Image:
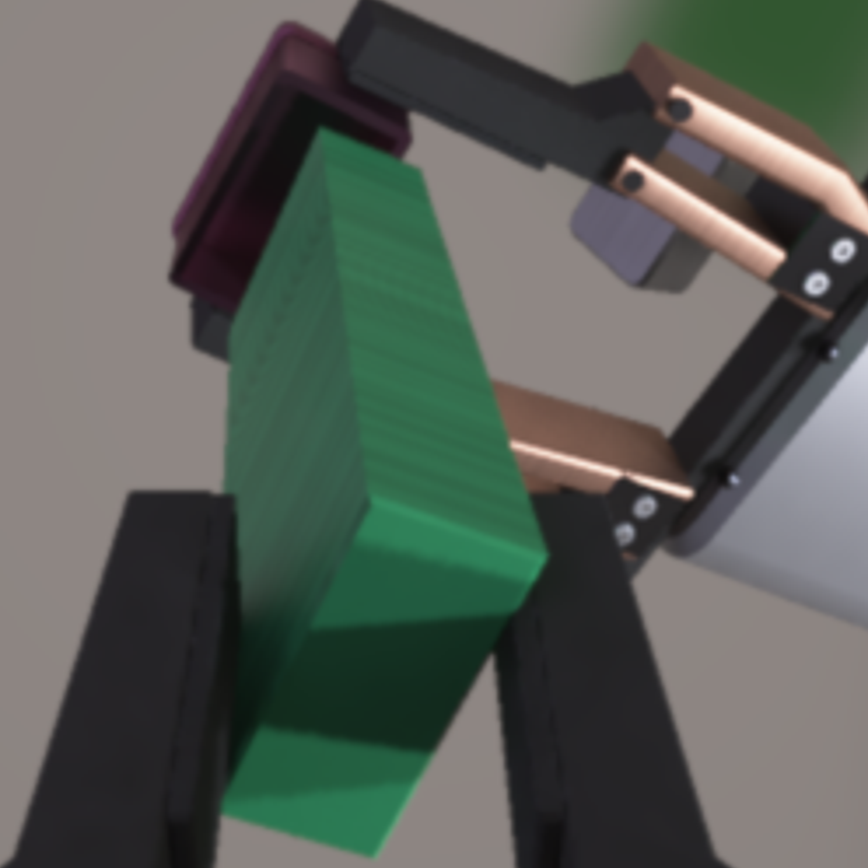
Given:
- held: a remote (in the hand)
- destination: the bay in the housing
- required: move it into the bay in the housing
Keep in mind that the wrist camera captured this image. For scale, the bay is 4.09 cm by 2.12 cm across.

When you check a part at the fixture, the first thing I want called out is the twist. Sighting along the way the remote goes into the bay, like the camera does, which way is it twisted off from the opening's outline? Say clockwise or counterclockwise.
counterclockwise
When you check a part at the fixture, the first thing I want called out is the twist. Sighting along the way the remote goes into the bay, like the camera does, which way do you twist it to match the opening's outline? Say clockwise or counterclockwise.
clockwise
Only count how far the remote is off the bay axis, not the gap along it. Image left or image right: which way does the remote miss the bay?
Image right
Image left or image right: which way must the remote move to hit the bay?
Image left
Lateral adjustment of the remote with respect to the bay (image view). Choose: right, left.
Left
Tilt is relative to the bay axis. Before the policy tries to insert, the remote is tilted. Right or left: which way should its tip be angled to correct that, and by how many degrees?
Right, 3 degrees
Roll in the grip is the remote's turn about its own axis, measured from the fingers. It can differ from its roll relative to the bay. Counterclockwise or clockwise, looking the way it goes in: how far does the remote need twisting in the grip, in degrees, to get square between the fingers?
counterclockwise, 24 degrees
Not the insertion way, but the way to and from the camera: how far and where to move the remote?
2 mm farther from the camera
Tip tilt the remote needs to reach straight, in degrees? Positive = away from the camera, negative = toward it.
-4°
